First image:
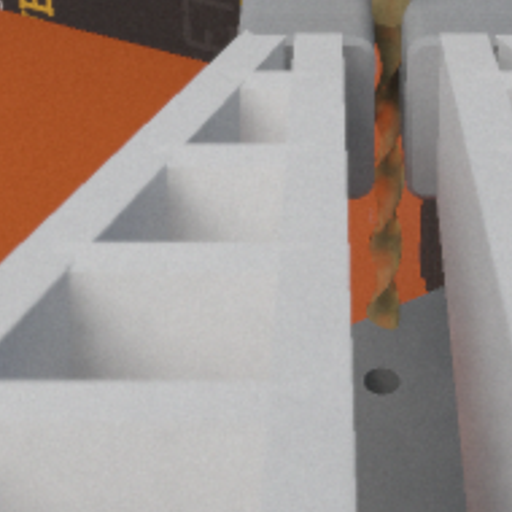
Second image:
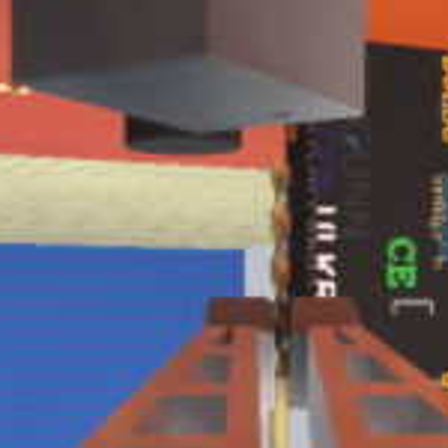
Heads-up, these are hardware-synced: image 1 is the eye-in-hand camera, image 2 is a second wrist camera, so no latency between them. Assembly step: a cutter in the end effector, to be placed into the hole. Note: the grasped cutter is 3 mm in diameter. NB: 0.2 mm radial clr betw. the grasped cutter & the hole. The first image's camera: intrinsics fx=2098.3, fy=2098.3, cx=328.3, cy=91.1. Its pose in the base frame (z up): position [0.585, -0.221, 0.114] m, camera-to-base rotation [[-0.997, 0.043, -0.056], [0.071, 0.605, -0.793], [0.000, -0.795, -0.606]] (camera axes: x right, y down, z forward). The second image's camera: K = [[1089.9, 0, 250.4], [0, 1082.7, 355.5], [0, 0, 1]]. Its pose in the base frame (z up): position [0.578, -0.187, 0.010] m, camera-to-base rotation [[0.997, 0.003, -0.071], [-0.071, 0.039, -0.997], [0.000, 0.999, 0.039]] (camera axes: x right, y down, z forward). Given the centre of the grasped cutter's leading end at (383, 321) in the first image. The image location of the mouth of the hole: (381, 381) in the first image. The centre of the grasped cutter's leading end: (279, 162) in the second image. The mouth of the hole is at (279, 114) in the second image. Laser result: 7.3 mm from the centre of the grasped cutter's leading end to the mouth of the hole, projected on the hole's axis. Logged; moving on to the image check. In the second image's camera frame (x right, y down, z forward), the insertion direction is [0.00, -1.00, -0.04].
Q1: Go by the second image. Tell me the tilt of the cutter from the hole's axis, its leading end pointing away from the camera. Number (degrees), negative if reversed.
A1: 0.0

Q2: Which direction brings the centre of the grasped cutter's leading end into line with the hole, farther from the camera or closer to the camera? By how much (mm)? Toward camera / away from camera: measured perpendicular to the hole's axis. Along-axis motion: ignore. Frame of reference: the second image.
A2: 0.0 mm

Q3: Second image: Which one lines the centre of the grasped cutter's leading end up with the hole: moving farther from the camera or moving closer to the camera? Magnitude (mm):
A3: 0.0 mm

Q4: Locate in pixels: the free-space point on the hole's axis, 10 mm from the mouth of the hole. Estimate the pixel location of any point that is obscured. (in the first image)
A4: (383, 299)

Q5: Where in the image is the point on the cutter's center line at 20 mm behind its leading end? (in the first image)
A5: (387, 143)

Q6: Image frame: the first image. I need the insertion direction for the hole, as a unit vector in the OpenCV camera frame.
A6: [0.00, 0.80, 0.61]

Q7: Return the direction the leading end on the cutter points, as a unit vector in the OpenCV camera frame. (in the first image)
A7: [0.00, 0.80, 0.61]

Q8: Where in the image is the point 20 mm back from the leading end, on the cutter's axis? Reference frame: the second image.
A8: (279, 294)

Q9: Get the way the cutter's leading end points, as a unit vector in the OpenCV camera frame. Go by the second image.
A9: [0.00, -1.00, -0.04]

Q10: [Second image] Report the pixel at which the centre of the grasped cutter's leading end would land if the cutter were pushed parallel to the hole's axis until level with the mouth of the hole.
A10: (279, 114)

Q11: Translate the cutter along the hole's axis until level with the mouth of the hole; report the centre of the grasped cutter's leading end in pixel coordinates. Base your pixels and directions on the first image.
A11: (381, 381)
